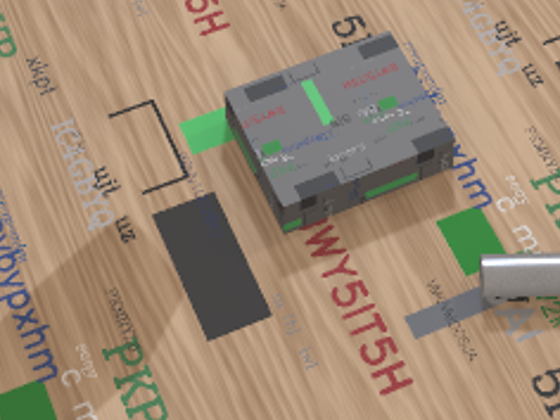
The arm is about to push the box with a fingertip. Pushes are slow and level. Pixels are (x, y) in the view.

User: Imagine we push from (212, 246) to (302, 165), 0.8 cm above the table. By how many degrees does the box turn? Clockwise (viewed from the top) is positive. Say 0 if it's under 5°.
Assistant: 0
